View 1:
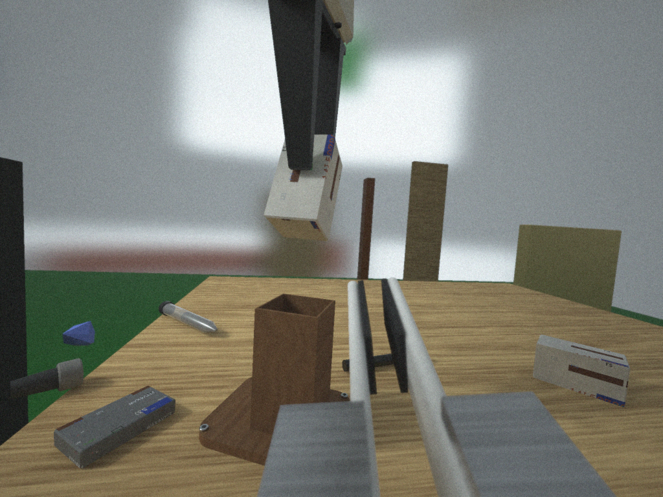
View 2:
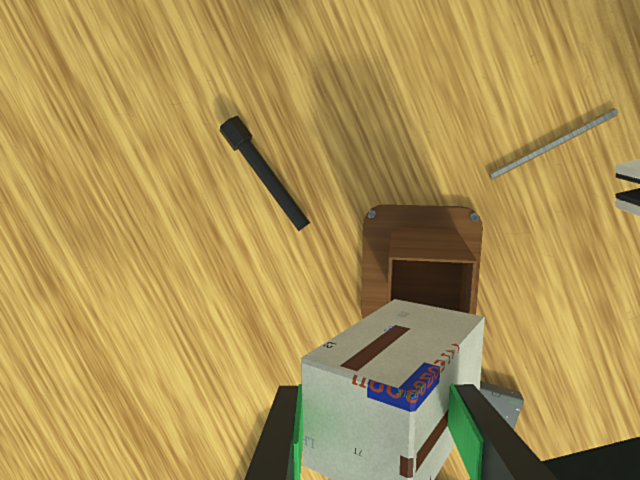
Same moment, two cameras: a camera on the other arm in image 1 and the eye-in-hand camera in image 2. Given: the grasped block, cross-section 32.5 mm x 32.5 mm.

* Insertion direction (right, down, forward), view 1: [-0.06, 1.00, 0.08]
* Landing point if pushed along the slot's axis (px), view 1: (294,303)
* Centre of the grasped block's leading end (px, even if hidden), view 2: (436,349)
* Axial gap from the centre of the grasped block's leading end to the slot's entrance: 46 mm

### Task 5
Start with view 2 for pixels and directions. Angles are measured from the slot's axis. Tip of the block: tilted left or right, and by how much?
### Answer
Right by 24°

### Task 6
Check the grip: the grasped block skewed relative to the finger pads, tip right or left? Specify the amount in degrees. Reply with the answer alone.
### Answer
34° right
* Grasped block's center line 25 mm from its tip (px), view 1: (305,194)
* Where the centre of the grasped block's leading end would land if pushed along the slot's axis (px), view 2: (428,304)

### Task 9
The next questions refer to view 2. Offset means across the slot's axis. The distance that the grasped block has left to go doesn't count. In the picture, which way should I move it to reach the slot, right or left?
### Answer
right
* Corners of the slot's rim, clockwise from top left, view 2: (391,259), (473,263), (467,338), (389,332)
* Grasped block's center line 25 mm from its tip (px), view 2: (407,378)
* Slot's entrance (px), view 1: (298,303)
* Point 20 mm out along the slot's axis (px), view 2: (432,315)
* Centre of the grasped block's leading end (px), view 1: (297,229)
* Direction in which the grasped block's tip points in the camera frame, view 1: [-0.17, 0.93, -0.32]
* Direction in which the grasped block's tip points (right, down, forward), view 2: [0.57, -0.16, 0.81]

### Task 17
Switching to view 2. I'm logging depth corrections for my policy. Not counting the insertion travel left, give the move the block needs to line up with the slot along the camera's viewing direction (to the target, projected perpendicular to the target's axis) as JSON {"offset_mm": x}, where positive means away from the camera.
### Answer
{"offset_mm": -3}

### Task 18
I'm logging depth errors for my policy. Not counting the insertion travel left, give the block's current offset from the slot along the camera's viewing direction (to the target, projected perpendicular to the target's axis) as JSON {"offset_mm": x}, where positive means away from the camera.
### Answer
{"offset_mm": 3}
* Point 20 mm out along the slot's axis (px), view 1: (299,272)

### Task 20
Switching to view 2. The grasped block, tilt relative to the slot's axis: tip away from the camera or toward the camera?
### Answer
Away

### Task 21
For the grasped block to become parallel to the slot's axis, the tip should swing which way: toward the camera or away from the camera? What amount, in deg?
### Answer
6° toward
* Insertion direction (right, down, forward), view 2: [0.18, -0.21, 0.96]
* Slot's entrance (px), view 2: (429,299)
